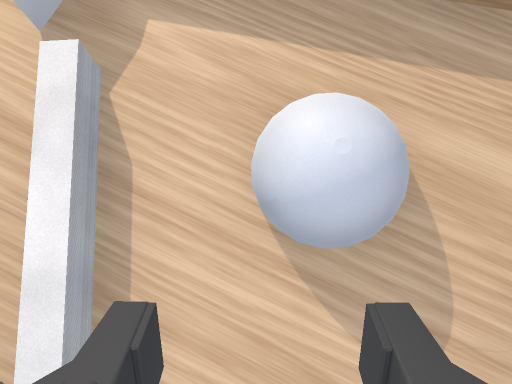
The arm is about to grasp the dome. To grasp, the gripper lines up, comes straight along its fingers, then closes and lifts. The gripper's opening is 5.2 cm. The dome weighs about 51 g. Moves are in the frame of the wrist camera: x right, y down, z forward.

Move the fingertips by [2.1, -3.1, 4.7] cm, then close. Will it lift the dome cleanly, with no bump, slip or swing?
No
